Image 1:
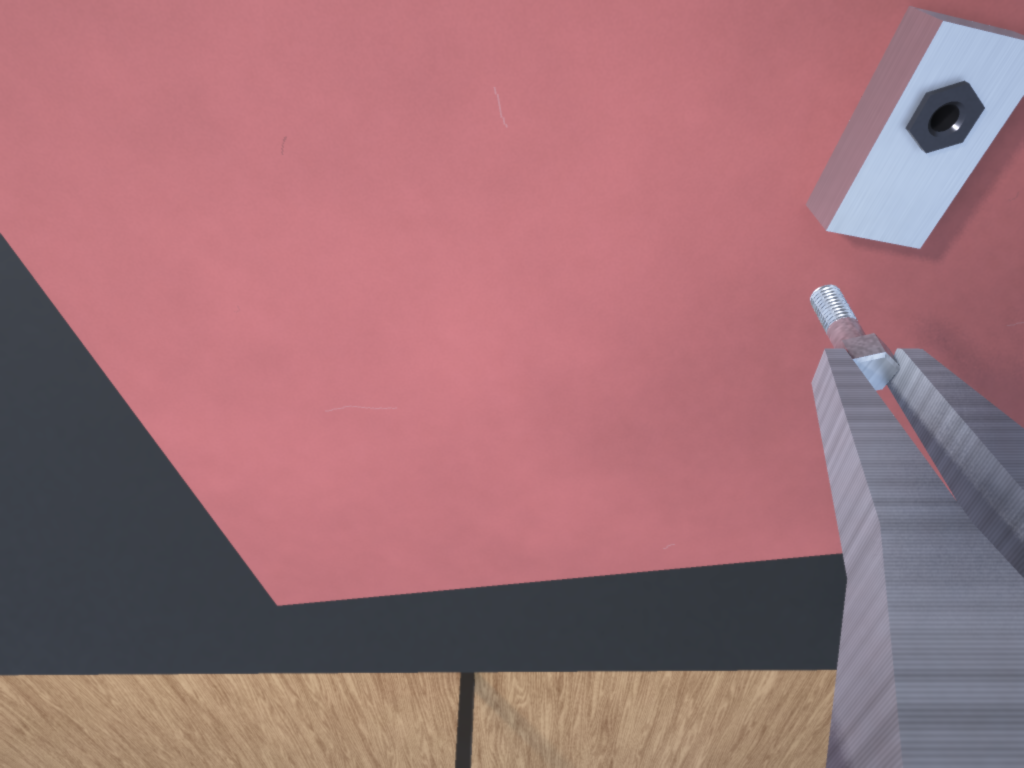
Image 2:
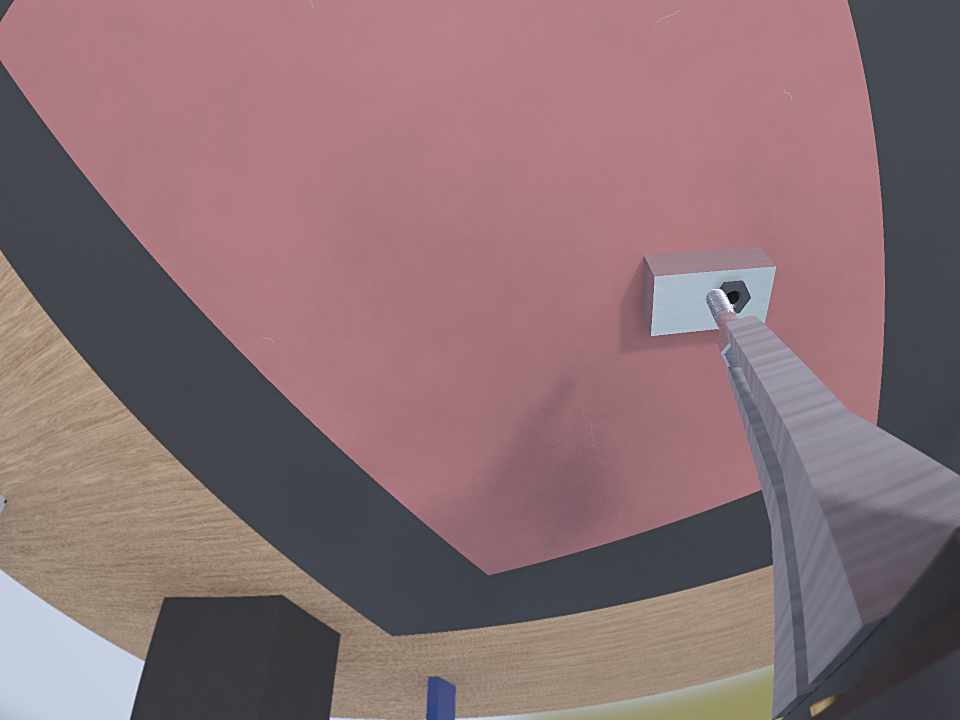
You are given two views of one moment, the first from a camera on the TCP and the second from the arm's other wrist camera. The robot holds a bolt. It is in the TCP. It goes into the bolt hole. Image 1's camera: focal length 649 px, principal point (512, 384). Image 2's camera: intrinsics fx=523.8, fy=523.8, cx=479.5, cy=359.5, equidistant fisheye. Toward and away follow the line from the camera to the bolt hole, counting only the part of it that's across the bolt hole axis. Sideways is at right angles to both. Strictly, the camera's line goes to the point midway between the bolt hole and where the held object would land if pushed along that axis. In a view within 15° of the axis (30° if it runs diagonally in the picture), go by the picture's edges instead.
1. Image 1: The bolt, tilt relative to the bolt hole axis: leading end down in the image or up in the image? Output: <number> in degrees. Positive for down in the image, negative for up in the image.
-4

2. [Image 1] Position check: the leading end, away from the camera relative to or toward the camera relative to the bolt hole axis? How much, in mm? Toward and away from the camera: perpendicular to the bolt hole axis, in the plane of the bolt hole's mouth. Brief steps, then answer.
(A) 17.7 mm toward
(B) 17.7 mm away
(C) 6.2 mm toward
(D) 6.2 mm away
Image 1: leading end at (824, 295), bolt hole at (946, 119)
Image 2: leading end at (715, 296), bolt hole at (732, 299)
Let g be the gap along the axis, d the offset away from image 1's camera, and s the offset downward in image 1
s ≈ 39.2 mm
In image 1 it looks 5.8 mm out along the axis: 0.59 g + 0.79 d - 0.14 s = 5.8
In image 2 it looks -3.8 mm across the axis (right is positive): -0.87 d - 0.49 s = -3.8
Solving: g = 42.8 mm, d = -17.7 mm
So: A
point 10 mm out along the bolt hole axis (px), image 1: (970, 134)
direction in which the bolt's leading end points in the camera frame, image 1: [0.01, -0.70, 0.72]
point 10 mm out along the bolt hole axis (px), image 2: (742, 314)
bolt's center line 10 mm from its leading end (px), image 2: (725, 318)
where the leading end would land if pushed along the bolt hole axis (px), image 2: (670, 227)
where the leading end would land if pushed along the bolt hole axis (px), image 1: (763, 204)

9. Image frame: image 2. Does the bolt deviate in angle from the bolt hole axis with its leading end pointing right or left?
right

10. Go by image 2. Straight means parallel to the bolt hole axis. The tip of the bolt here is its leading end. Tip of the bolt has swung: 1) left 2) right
2
